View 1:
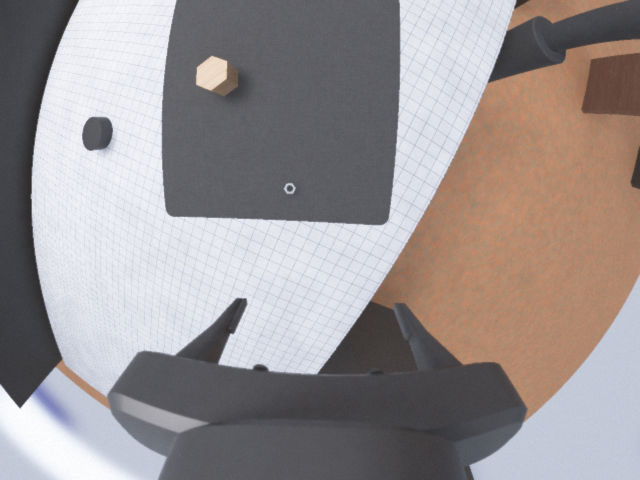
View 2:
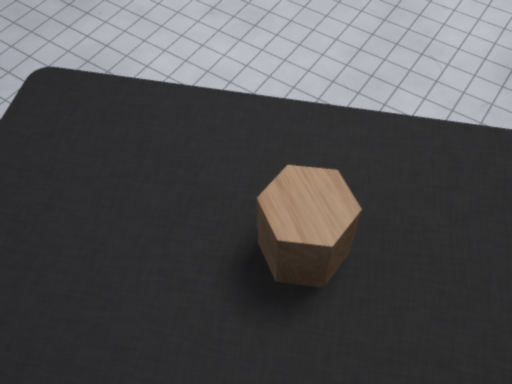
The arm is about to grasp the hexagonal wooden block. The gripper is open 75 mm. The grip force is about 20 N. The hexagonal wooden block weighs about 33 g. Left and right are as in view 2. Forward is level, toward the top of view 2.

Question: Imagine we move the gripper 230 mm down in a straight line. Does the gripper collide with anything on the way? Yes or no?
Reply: Yes
